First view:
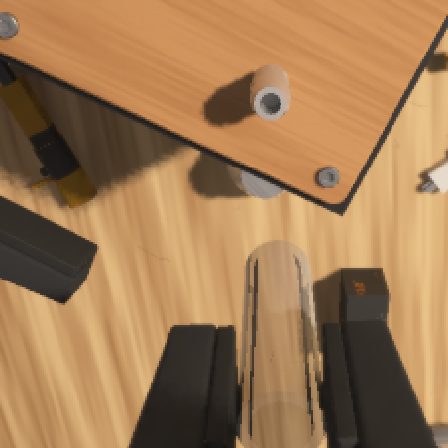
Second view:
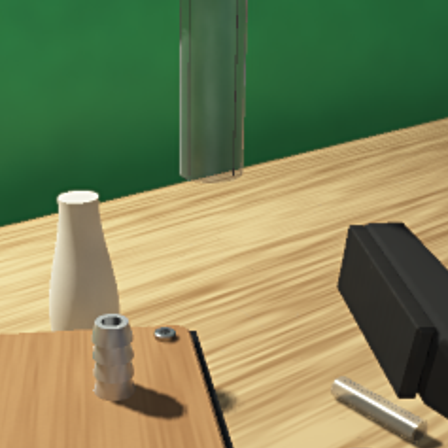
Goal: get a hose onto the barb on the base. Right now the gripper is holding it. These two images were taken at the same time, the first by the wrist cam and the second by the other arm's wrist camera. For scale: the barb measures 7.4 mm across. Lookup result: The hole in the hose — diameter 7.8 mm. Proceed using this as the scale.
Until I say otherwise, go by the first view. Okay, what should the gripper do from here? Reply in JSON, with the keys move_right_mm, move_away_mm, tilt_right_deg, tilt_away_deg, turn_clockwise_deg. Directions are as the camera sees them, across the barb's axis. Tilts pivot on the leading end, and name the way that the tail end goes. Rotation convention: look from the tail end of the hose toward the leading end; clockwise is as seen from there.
{"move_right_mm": -0.7, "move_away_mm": -21.0, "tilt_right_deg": 0, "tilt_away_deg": 0, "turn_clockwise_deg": 0}
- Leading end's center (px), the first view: [277, 269]
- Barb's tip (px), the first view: [270, 103]
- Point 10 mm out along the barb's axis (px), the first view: [270, 120]
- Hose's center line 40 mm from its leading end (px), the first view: [280, 414]
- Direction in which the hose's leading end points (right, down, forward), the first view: [-0.02, -0.52, 0.85]
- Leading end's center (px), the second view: [211, 174]
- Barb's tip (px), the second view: [111, 321]
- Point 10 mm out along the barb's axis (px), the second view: [109, 268]
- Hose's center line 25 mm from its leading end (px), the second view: [213, 24]
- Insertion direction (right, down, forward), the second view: [0.05, 0.93, 0.37]
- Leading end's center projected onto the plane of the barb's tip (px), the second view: [209, 291]
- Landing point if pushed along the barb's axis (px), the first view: [276, 216]
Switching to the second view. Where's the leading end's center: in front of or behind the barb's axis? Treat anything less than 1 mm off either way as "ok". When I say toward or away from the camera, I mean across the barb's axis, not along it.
Behind
